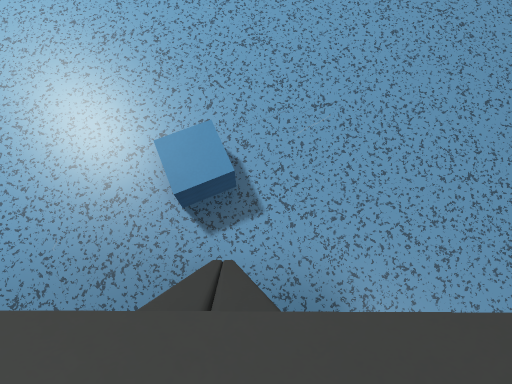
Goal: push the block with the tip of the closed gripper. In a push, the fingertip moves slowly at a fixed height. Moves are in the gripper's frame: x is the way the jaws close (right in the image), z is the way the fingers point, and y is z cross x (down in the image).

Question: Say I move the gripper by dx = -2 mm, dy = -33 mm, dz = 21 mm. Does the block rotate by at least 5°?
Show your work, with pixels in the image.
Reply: The push goes from (223, 267) to (222, 168).
In the image, it goes mostly up.
The center of mass is at (196, 164).
The push's line passes right of the center of mass.
Pushing up, right of the center of mass, turns it counterclockwise.
Answer: Yes

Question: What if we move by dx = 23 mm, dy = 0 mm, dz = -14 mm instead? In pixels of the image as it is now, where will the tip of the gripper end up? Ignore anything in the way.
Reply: (290, 286)

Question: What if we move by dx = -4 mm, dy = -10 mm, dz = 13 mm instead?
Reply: (216, 228)
